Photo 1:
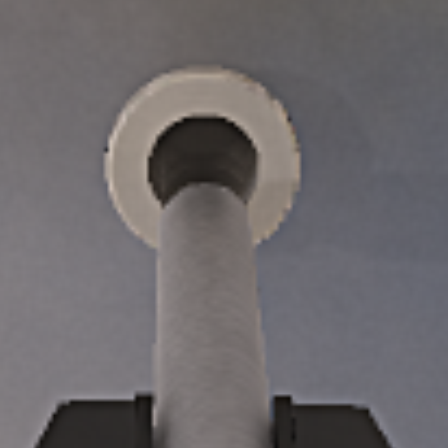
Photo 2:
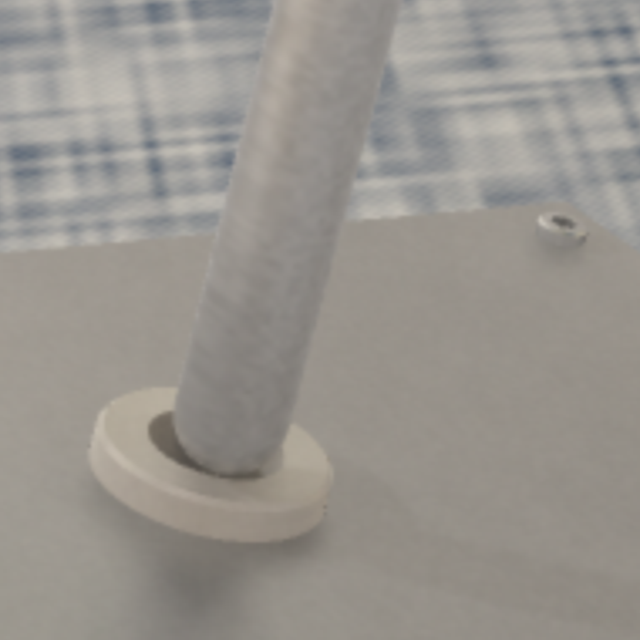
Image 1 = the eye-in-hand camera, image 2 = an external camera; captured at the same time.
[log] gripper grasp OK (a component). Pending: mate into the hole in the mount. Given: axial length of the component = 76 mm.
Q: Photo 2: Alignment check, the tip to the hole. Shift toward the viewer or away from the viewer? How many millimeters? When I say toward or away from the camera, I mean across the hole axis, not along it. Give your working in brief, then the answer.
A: Photo 2: tip at [218, 465], hole at [216, 443]
Photo 1: tip at [204, 217], hole at [203, 169]
Let g be the gap along the axis, d the offset away from photo 2's camera, and s the offset to the right in photo 2
s ≈ 0.5 mm
In photo 2 it looks -1.3 mm out along the axis: 0.89 g + 0.45 d = -1.3
In photo 1 it looks 4.0 mm out along the axis: 0.25 g - 0.96 d + 0.16 s = 4.0
Solving: g = 0.5 mm, d = -3.9 mm
=> away, 3.9 mm

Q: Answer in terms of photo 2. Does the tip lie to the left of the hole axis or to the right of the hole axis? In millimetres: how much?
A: right, 0.5 mm
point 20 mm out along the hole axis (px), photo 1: [207, 235]
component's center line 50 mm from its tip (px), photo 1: [212, 433]
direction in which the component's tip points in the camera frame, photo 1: [-0.01, -0.30, 0.95]
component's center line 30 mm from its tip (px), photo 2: [325, 50]
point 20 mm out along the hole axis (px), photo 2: [286, 174]
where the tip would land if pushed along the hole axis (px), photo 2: [217, 472]
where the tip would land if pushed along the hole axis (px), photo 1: [204, 215]

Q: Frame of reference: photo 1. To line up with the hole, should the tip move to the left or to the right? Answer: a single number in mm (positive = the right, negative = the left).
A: -0.1
